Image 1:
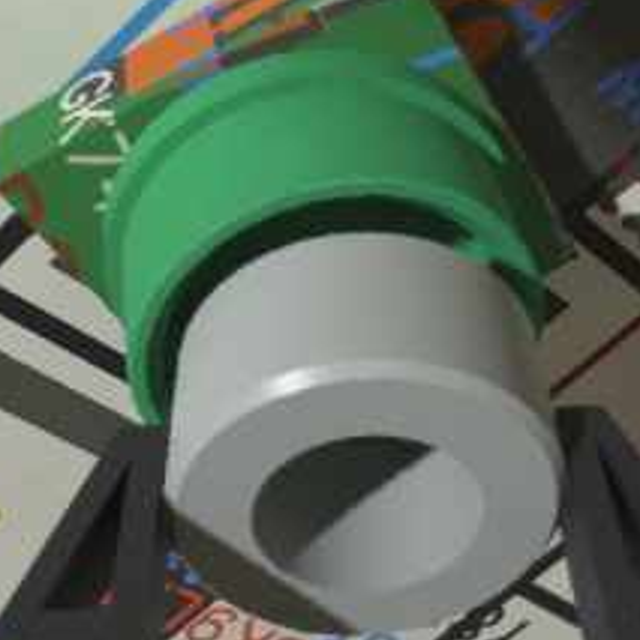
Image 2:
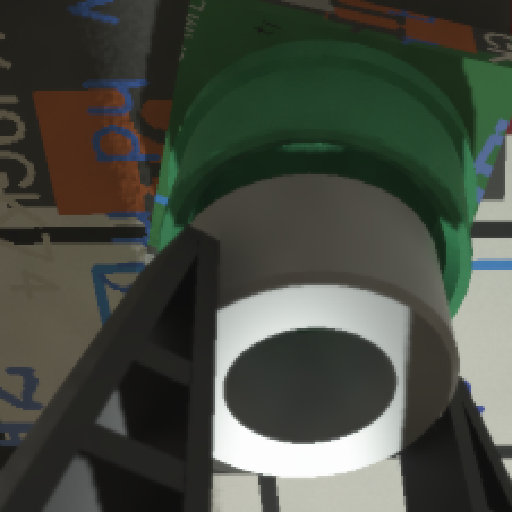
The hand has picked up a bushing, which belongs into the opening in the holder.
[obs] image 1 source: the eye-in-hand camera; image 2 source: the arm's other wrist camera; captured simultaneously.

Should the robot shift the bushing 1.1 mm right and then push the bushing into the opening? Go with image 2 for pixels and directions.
No. Tilt the bushing's tail end 7° left and 5° towards the camera, pivoting on its leading end. Then make that move, and slide it straight in.
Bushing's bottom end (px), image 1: (359, 373)
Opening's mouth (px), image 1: (343, 351)
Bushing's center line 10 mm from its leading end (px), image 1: (364, 448)
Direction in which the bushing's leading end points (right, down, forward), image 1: [-0.07, -0.52, 0.85]
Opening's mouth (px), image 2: (314, 262)
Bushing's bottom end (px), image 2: (304, 279)
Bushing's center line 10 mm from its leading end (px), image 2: (307, 336)
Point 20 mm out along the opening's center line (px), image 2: (303, 368)
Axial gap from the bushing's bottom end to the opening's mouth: 3.9 mm
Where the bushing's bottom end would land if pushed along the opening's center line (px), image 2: (307, 260)
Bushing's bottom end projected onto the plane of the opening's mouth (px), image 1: (352, 347)
